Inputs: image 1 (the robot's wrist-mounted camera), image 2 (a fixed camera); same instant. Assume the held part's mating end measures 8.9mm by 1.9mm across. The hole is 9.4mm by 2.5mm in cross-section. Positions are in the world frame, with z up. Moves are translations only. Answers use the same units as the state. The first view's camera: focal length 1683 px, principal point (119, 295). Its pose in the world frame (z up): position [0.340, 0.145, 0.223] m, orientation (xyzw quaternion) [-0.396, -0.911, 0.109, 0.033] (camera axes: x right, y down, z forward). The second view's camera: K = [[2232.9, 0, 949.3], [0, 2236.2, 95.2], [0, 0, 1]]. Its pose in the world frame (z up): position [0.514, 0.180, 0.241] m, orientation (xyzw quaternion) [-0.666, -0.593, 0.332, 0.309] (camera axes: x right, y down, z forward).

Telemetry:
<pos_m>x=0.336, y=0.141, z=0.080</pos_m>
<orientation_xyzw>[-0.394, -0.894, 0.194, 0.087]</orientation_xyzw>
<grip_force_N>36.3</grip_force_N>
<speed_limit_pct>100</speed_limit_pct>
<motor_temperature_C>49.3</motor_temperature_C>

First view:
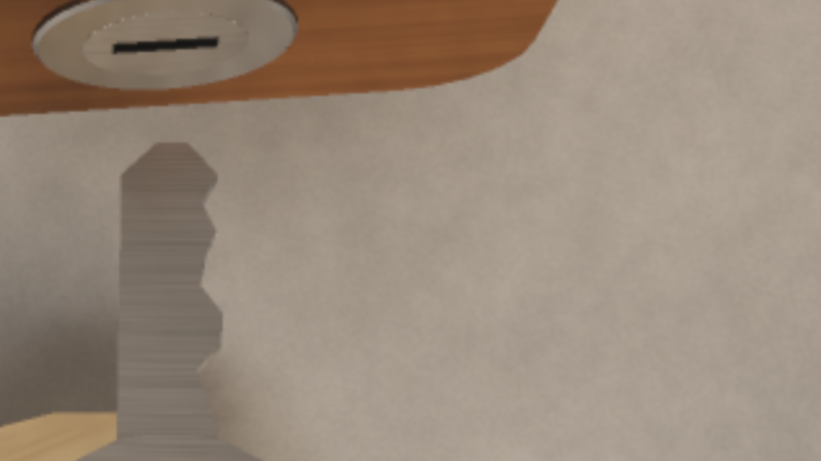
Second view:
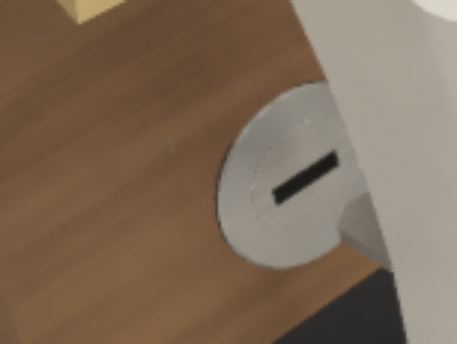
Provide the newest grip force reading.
36.3 N
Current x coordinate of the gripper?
0.336 m
